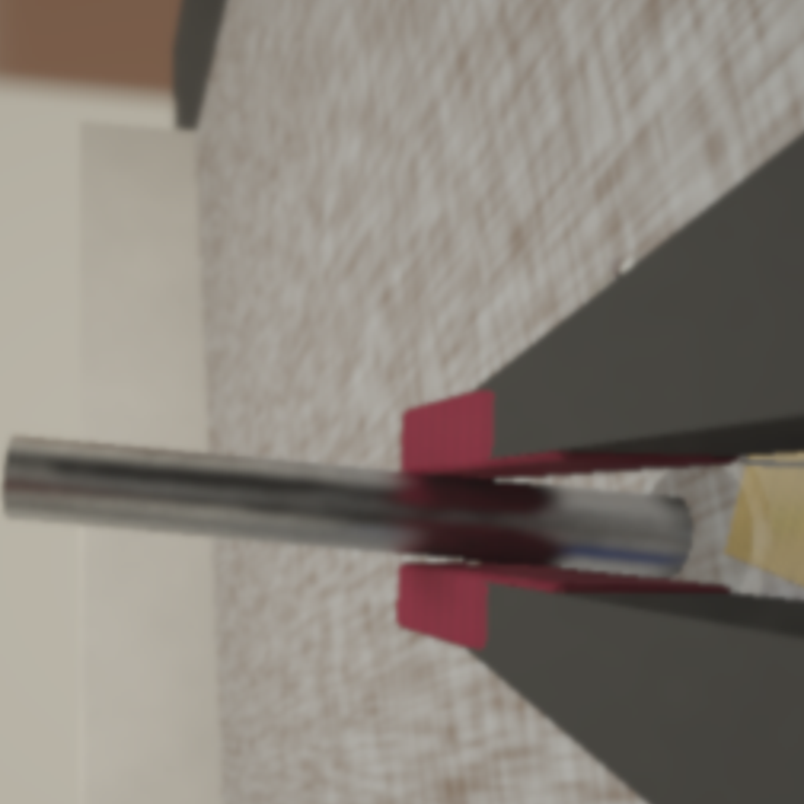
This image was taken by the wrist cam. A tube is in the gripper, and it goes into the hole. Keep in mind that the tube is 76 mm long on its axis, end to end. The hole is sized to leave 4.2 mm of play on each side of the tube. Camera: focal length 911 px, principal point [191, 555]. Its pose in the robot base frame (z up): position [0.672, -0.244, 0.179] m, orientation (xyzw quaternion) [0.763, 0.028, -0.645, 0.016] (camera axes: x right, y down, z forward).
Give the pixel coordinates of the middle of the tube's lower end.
[669, 537]

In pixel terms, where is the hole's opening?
[691, 538]

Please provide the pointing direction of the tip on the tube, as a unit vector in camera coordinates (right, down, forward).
[1.00, 0.09, 0.01]

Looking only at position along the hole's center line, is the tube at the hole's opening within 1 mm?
yes

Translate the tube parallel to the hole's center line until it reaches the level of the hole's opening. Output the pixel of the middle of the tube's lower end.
[677, 537]

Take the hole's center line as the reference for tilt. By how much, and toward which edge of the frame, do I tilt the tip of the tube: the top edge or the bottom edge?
4° toward the top edge

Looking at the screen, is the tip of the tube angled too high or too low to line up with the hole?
Too low

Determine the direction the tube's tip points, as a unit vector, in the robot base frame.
[0.16, -0.07, -0.99]

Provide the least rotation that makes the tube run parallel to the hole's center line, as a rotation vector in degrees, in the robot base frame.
[4, 9, 0]

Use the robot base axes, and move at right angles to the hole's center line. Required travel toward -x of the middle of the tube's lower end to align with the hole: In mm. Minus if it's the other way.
-2

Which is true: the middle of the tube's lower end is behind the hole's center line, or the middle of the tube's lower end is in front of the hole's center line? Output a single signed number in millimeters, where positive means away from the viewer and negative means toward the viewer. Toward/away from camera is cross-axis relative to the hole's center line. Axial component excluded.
+2

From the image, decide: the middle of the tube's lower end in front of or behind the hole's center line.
behind

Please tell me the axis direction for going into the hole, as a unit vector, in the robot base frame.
[0.00, 0.00, -1.00]

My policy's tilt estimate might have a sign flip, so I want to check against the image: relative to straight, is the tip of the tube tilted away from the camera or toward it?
The tip is tilted toward the camera.

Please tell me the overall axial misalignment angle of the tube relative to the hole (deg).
10°
